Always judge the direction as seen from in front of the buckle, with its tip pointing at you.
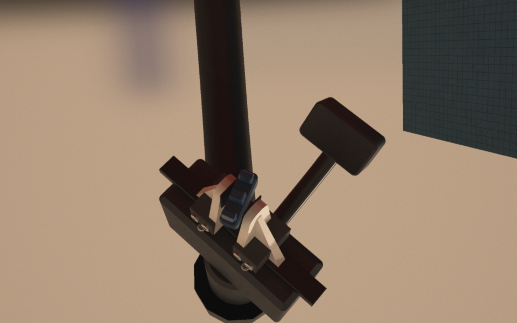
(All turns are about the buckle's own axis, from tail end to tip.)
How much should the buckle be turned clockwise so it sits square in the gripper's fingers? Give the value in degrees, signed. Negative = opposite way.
17
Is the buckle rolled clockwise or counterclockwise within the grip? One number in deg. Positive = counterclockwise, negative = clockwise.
17
